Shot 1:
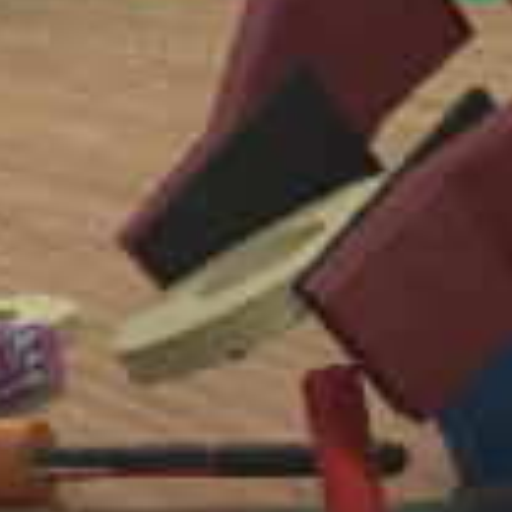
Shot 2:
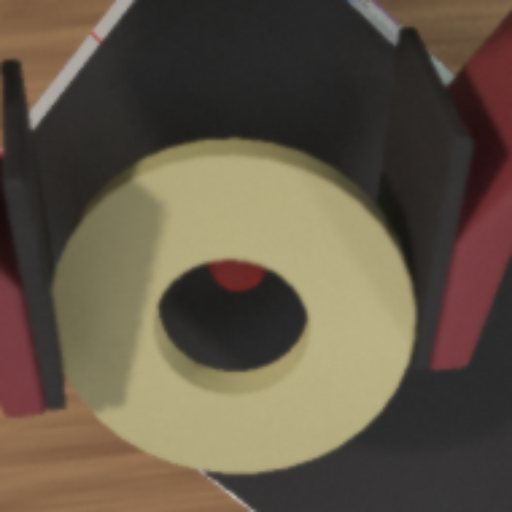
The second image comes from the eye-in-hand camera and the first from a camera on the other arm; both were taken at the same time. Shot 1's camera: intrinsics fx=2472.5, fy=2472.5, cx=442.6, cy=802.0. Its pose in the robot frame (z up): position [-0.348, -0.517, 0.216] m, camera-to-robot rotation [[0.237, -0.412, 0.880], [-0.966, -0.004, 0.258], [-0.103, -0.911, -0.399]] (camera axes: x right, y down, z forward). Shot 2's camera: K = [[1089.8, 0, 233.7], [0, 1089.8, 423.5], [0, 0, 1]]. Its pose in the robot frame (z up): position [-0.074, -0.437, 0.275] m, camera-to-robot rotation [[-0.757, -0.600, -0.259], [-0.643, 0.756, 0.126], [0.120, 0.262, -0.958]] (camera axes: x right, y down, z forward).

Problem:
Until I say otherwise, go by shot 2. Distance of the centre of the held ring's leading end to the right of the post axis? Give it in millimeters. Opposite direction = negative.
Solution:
-1
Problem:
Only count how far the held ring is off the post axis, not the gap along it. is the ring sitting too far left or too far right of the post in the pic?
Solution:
too far left
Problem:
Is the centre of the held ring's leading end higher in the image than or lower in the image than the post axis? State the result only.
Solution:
lower
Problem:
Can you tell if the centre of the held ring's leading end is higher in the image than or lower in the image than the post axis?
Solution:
lower
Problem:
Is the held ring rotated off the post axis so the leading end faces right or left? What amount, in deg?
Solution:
right, 7°
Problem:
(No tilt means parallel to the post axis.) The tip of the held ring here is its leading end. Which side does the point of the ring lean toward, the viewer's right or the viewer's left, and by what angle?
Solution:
The viewer's right, 7°
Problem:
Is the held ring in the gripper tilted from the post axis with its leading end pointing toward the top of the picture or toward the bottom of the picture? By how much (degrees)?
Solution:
up, 17°
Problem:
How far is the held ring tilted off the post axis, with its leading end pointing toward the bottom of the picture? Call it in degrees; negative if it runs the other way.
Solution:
-17
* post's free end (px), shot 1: [329, 370]
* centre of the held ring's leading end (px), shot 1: [281, 296]
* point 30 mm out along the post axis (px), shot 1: [274, 88]
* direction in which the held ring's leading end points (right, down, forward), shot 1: [0.47, 0.80, 0.36]
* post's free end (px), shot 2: [239, 262]
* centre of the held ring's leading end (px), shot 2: [233, 308]
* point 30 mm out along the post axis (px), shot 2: [266, 322]
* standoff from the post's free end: 9 mm
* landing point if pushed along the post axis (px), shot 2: [227, 291]
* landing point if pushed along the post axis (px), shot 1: [297, 376]
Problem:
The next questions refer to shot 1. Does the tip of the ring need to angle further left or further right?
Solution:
Further left
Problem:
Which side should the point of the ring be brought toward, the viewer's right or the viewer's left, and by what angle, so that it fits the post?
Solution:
The viewer's left, 18°
